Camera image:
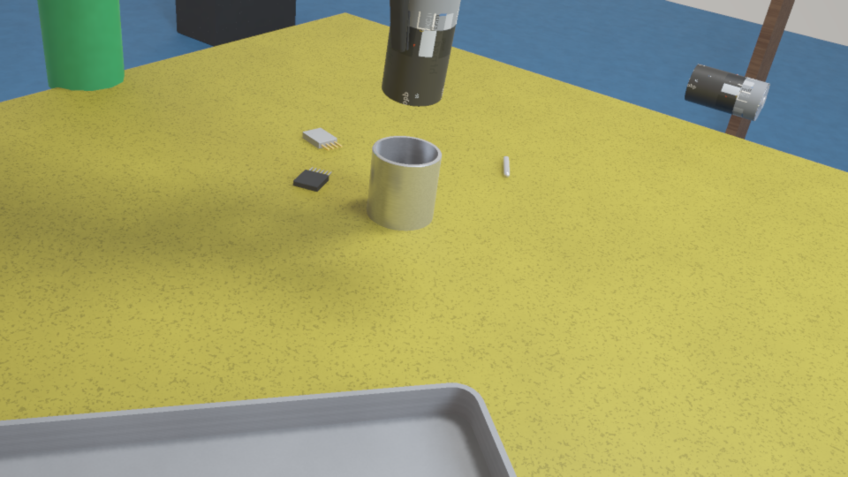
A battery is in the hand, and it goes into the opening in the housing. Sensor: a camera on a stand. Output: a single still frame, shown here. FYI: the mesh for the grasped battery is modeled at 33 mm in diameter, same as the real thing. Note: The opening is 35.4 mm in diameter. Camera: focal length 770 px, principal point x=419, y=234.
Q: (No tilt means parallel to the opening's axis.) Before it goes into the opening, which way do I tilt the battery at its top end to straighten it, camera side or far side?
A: Far side
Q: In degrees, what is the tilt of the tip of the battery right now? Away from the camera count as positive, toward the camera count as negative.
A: +7°
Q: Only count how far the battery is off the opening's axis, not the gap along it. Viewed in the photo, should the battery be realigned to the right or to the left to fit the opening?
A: Right
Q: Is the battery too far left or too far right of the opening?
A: left
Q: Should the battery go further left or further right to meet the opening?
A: right
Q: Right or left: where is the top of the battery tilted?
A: right
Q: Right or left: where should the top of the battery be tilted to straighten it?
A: left
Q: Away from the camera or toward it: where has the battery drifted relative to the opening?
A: Toward it
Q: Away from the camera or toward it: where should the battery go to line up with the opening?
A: Away from it
